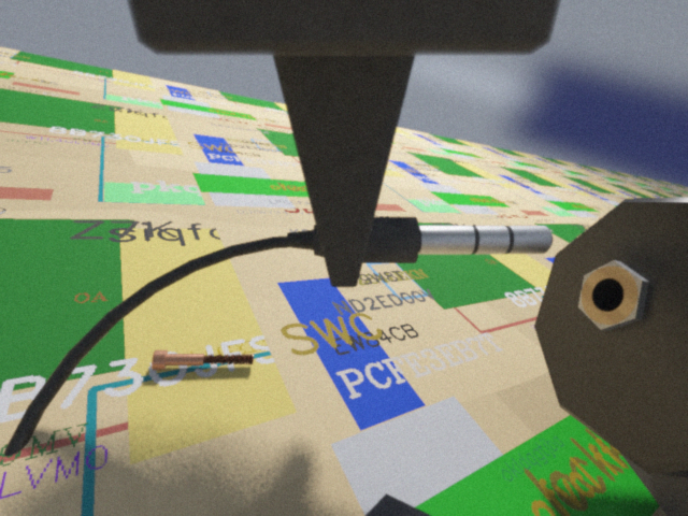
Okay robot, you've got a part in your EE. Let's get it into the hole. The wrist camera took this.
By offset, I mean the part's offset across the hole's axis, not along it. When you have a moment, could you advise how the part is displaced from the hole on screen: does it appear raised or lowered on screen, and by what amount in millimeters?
Raised, 8.7 mm
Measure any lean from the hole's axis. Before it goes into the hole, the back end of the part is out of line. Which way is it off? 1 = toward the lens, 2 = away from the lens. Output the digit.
2
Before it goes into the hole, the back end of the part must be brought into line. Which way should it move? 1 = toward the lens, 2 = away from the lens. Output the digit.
1
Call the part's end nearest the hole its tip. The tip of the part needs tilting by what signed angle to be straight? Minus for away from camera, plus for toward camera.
-9°
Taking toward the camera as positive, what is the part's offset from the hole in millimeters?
-9.2 mm
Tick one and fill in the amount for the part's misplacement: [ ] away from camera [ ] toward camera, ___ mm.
Away from camera, 9.2 mm
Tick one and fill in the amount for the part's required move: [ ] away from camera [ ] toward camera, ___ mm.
Toward camera, 9.2 mm
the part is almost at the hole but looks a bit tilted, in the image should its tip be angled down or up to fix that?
its tip should be angled down.
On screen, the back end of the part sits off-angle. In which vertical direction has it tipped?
Down
